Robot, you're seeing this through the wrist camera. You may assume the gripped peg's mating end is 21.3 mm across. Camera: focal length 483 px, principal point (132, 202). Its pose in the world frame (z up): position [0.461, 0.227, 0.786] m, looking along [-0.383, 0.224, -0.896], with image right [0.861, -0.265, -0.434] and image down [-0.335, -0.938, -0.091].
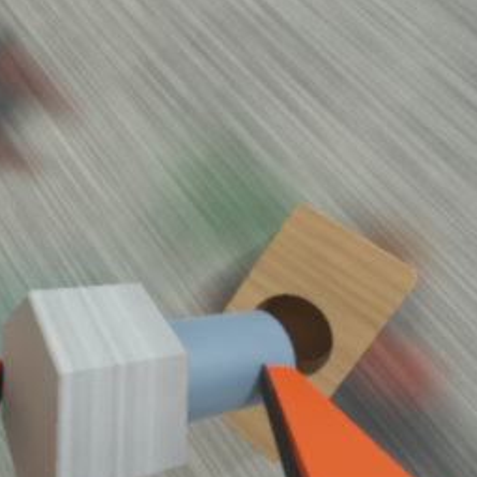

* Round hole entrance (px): (288, 335)
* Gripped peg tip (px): (260, 355)
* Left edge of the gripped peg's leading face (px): (230, 346)
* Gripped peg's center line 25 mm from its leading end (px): (174, 370)
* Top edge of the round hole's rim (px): (287, 294)
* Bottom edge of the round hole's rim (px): (289, 378)
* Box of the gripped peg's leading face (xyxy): [231, 310, 295, 402]
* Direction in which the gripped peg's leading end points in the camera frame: [0.87, 0.02, 0.49]
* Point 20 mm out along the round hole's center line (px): (276, 349)
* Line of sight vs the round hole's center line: 12.4 degrees

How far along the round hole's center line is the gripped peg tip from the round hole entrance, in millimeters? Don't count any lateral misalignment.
Hard to tell from nearly end-on: about 15 to 30 mm. A look from the side would help.
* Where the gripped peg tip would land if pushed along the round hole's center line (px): (274, 341)
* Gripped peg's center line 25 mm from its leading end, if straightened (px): (235, 380)
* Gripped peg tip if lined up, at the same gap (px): (276, 348)

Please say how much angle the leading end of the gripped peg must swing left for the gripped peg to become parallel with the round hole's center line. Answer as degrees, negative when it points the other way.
34.6

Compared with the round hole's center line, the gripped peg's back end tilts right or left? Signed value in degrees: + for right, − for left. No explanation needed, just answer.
-34.6

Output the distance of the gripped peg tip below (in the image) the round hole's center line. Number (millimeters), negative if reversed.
2

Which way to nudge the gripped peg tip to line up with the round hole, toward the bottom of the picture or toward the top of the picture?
Up

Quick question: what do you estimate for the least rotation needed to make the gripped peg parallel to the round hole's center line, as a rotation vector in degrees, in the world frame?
[9, 34, 0]

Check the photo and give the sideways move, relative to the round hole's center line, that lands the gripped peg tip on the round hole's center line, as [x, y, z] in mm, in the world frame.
[4.2, 0.7, 0.0]

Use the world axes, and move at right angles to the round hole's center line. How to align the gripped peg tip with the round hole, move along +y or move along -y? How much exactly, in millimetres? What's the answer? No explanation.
1 mm +y

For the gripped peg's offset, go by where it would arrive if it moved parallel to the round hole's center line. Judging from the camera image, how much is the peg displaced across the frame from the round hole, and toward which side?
4 mm toward the left

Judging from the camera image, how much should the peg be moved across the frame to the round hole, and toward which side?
4 mm toward the right
